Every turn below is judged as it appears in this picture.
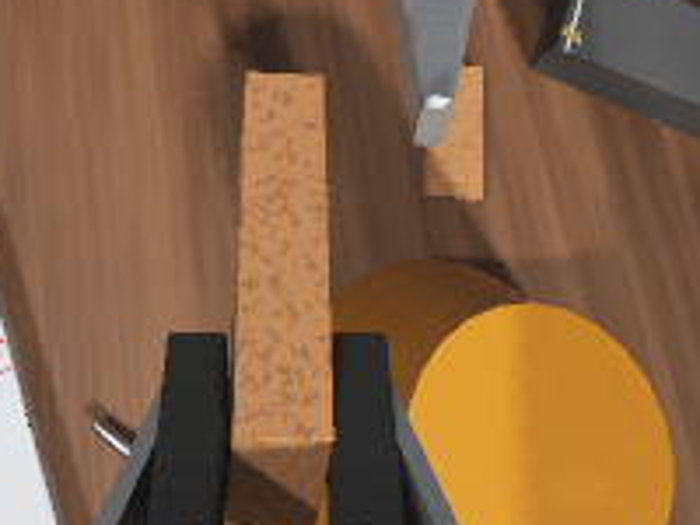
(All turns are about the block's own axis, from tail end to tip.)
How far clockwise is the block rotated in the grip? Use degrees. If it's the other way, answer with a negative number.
+4.1
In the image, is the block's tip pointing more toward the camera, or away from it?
away
